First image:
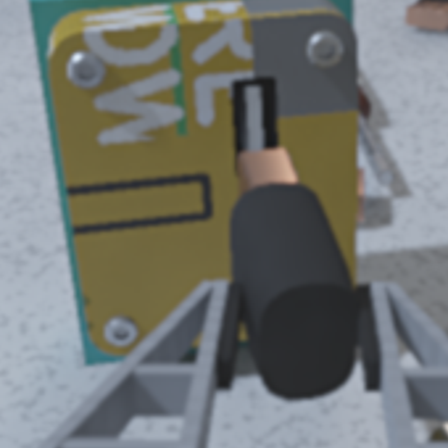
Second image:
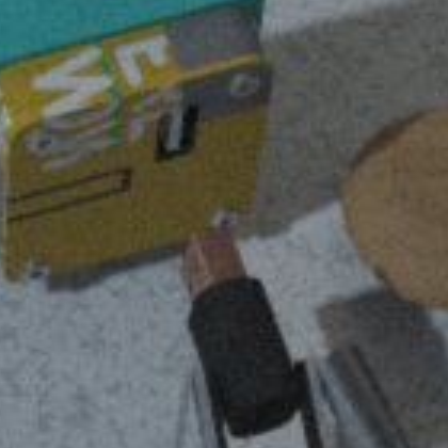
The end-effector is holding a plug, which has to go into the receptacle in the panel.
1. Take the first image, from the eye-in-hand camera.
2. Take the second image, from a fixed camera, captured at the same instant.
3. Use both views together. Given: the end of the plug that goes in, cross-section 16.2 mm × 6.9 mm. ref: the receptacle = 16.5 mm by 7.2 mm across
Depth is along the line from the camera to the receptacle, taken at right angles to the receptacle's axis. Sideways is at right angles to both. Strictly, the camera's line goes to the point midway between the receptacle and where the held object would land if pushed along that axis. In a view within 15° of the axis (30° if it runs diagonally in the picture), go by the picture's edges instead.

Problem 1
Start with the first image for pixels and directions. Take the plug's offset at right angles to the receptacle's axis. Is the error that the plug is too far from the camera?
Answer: Yes
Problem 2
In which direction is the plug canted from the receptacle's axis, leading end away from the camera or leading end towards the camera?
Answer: Towards
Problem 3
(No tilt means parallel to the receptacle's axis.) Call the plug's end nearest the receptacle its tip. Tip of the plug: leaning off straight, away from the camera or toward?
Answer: Toward
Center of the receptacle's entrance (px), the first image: (255, 128)
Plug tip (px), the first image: (262, 201)
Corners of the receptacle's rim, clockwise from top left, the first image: (229, 79), (276, 75), (280, 174), (235, 179)
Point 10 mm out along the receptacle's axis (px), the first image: (266, 153)
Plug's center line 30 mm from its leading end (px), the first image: (307, 338)
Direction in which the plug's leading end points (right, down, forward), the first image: [-0.18, -0.56, 0.81]
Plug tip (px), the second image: (203, 247)
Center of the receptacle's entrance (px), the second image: (176, 134)
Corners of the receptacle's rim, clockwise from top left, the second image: (159, 114), (200, 103), (193, 153), (154, 164)
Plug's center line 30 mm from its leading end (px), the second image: (264, 410)
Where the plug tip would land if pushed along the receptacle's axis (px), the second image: (162, 145)
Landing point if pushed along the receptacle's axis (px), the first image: (241, 145)
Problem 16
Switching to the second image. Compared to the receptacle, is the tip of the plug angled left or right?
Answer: Right.
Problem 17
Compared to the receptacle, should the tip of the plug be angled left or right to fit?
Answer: Left.
